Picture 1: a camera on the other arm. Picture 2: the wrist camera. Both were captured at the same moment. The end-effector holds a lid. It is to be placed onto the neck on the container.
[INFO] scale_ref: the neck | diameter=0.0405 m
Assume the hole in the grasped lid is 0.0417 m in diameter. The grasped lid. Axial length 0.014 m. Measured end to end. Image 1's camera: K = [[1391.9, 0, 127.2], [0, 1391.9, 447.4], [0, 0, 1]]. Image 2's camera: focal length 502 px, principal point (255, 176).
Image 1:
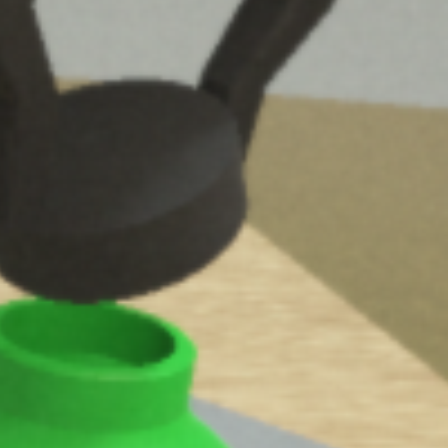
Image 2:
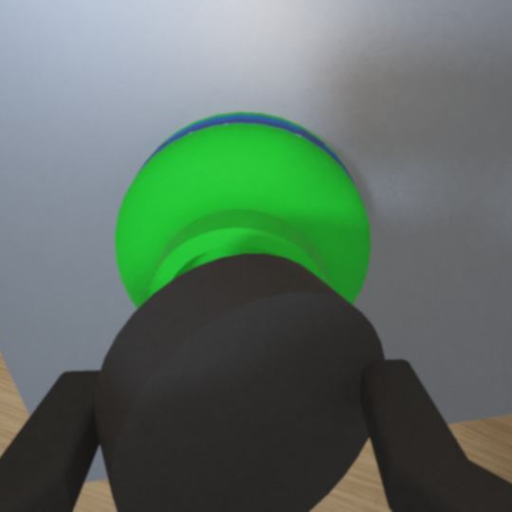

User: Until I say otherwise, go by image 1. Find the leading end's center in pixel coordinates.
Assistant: (116, 220)

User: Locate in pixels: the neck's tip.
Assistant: (87, 332)

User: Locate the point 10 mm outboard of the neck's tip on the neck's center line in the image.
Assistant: (94, 280)

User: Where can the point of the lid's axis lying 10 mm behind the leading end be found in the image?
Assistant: (105, 172)

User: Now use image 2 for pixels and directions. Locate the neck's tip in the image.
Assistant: (239, 313)

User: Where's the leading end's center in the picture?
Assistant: (229, 373)

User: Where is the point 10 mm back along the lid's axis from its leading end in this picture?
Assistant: (253, 411)

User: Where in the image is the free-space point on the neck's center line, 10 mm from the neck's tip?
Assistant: (237, 342)

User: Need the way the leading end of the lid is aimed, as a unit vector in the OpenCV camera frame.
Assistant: [-0.44, -0.27, 0.86]

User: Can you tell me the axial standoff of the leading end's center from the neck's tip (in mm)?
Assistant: 21.7 mm

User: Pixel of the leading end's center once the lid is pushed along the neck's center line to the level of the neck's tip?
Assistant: (234, 303)

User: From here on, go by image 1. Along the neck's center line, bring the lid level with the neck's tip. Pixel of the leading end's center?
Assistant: (100, 336)

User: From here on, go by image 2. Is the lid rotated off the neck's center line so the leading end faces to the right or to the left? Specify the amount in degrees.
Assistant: Left, 26°

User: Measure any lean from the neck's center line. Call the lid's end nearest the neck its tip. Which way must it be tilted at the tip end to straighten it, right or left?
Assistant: right

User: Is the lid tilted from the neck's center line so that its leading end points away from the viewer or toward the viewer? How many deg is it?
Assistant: Away, 4°

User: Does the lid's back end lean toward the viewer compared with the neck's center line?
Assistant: Yes

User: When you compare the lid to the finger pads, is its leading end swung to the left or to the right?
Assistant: Left

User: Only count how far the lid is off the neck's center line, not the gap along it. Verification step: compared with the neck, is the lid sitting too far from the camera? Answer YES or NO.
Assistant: NO
